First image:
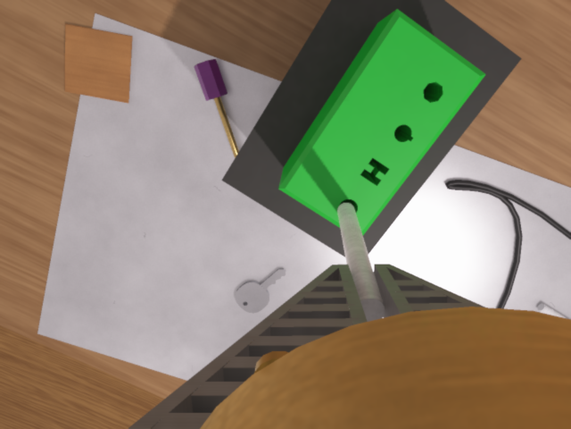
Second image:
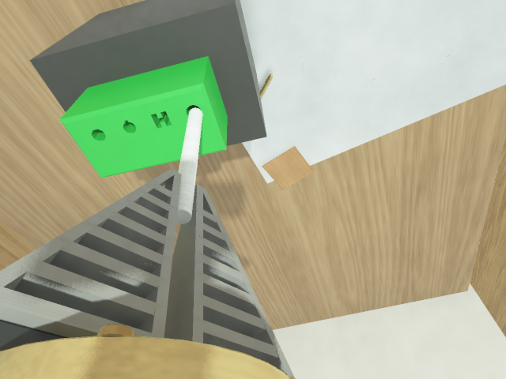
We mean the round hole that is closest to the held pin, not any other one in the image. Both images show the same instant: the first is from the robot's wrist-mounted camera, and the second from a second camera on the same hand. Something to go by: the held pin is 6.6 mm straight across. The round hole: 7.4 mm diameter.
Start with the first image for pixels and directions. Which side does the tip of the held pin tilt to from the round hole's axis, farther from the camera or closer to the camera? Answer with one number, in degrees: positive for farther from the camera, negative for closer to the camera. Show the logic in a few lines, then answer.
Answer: Tip at [346, 210]
50 mm back along its center line: [360, 269]
If it were straight, that would be at [363, 267]
The difference has a component of 1.6 px farther from the camera
At about 3.34 px/mm, that's 1.6 / 3.34 = 0.5 mm
Its rear end leans asin(0.5 / 50) = 1° that way, so its tip points closer to the camera
So: -1

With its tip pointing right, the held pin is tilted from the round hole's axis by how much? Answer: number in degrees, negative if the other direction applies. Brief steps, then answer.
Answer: Tip at [346, 210]
50 mm back along its center line: [360, 269]
If it were straight, that would be at [363, 267]
The difference has a component of 3.5 px left
At about 3.71 px/mm, that's 3.5 / 3.71 = 0.9 mm
Its rear end leans asin(0.9 / 50) = 1° that way, so its tip points right
So: 1

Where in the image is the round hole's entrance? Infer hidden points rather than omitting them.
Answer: [348, 208]

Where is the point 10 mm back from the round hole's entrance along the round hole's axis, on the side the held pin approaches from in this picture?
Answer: [350, 216]

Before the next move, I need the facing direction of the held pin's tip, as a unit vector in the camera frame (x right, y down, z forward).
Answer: [0.06, -0.33, 0.94]

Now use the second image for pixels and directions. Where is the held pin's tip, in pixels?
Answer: [195, 114]

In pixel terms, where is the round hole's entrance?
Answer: [193, 112]

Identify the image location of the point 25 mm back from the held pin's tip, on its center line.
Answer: [192, 141]

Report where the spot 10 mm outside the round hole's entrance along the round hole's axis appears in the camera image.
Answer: [191, 121]

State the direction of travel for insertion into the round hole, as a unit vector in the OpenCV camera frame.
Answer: [-0.05, -0.65, 0.76]

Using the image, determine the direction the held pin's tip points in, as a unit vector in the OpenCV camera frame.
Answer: [-0.07, -0.65, 0.76]

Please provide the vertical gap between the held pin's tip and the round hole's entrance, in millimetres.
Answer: 1.8

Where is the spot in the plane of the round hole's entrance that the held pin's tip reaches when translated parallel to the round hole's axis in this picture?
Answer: [196, 112]

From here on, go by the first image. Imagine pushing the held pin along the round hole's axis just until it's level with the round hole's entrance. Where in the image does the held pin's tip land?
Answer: [345, 209]
